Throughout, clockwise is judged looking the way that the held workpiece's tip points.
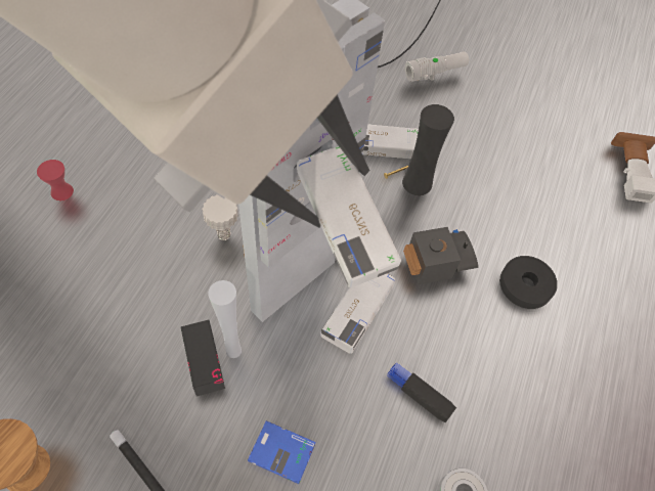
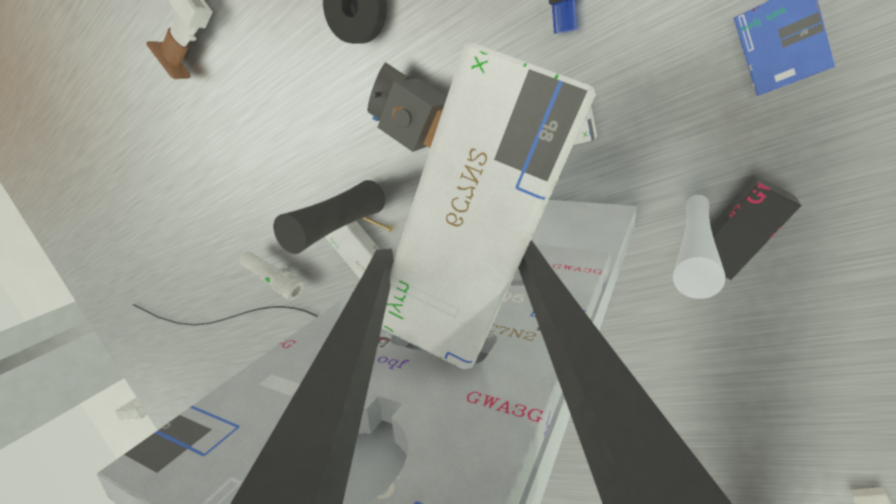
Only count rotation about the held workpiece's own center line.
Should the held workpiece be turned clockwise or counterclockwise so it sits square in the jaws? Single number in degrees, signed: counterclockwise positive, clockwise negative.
19

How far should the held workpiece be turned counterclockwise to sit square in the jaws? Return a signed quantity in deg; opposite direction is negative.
19

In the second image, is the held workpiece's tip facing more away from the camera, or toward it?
away
